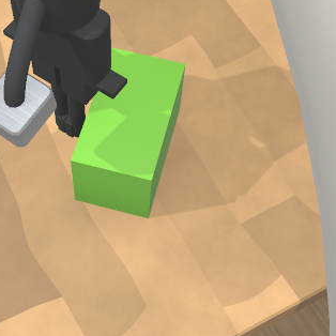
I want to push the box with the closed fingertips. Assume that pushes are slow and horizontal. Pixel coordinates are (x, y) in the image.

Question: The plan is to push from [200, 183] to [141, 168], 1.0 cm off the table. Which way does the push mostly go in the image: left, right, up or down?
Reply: left

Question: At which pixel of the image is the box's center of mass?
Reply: [129, 132]

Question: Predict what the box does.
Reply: It slides, and turns clockwise by about 20° (seen from above).
